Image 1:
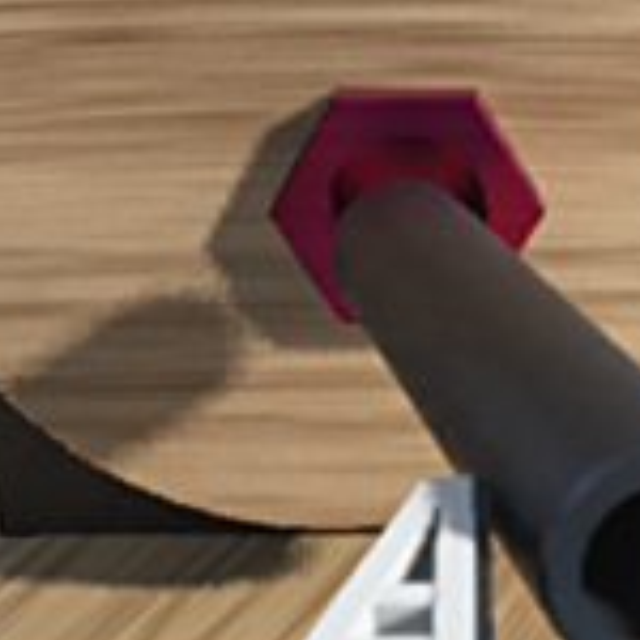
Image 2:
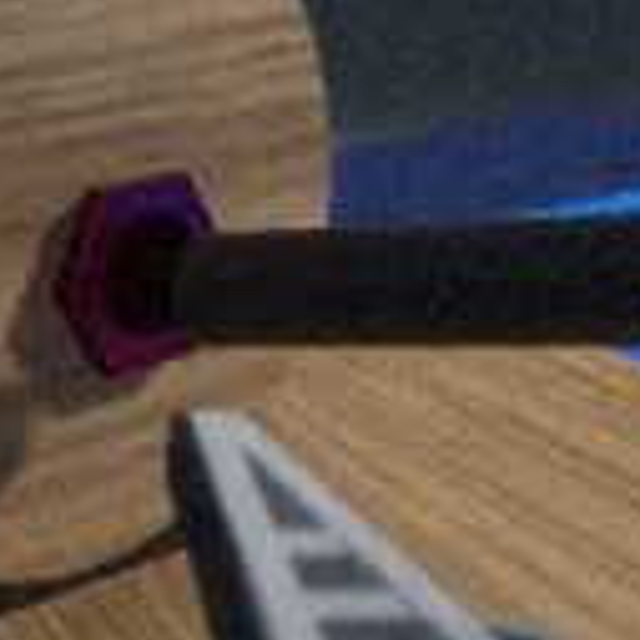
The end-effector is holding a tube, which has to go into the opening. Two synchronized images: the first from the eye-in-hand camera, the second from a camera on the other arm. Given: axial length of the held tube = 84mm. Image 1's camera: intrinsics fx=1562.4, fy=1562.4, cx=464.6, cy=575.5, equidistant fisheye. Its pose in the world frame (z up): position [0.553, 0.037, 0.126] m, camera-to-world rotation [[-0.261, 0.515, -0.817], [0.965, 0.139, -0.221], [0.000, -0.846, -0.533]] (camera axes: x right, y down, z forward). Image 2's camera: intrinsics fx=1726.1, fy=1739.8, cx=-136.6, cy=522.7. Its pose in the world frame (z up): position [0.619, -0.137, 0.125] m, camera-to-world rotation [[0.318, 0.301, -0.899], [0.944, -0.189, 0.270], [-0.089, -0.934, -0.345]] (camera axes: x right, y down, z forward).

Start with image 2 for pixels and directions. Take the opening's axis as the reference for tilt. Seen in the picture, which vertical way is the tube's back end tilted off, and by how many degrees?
Up, 10°
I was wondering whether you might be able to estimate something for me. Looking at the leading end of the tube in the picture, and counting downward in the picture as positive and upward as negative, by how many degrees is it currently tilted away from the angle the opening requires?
+10°
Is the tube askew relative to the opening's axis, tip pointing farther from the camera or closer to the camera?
closer
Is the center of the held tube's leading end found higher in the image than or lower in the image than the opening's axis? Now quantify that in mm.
lower, 0.7 mm
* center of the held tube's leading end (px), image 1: [403, 252]
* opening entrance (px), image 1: [406, 214]
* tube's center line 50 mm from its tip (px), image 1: [522, 393]
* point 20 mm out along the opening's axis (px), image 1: [399, 274]
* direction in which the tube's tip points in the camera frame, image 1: [-0.24, -0.43, 0.87]
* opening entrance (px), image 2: [153, 275]
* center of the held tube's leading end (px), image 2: [205, 290]
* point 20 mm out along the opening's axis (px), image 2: [248, 293]
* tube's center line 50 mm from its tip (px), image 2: [537, 282]
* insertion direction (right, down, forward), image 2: [-0.55, -0.24, 0.80]
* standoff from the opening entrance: 11.3 mm
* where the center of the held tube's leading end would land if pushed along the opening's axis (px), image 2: [153, 280]
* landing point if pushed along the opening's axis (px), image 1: [406, 219]
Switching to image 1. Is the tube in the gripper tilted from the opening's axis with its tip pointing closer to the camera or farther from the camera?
farther
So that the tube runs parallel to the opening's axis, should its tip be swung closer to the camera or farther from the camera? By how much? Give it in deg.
closer, 8°
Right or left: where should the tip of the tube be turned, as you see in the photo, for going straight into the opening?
right
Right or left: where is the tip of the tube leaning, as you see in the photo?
left
